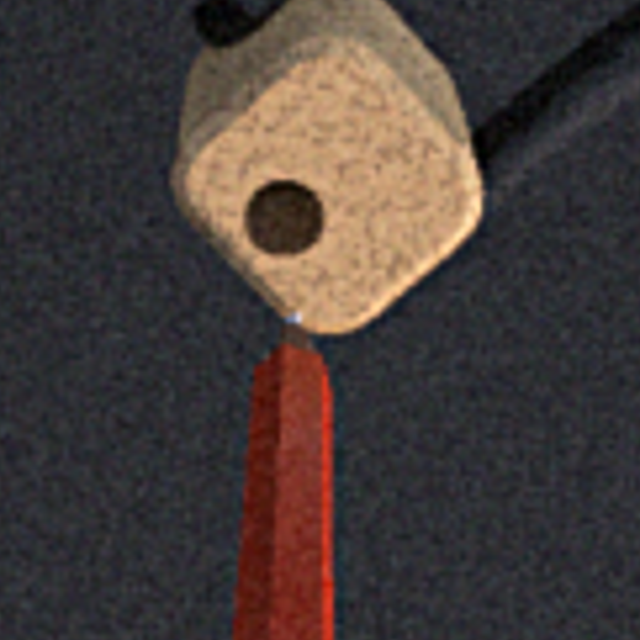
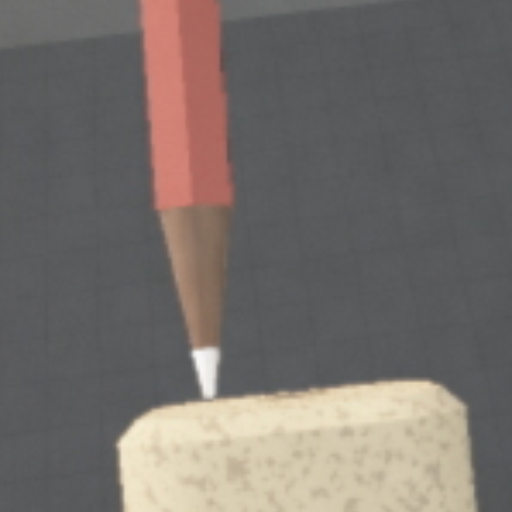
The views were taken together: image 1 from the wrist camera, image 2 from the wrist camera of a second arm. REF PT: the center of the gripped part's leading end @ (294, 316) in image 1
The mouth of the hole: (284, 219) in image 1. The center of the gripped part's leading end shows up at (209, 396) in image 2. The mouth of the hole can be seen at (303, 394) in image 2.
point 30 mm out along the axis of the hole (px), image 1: (284, 318)
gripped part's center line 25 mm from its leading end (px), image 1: (291, 403)
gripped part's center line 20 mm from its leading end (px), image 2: (194, 197)
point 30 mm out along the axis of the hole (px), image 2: (271, 82)
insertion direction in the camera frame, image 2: [0.10, 0.99, -0.04]
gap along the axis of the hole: 0 mm
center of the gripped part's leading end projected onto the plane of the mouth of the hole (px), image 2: (210, 401)
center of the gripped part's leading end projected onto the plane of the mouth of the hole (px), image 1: (294, 315)
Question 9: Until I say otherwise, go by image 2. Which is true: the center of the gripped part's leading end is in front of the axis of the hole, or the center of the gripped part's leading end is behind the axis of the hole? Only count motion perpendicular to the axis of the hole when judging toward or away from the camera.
behind
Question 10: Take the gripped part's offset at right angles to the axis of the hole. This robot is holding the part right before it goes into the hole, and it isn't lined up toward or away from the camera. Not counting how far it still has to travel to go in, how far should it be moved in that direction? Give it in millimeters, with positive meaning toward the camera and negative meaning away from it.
+7 mm
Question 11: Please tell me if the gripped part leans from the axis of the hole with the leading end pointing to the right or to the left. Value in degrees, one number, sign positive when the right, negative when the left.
-1
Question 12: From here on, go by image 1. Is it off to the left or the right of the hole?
right
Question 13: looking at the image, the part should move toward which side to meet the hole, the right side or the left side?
the left side
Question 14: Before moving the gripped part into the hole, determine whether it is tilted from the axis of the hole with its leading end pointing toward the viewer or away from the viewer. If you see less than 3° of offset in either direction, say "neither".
neither
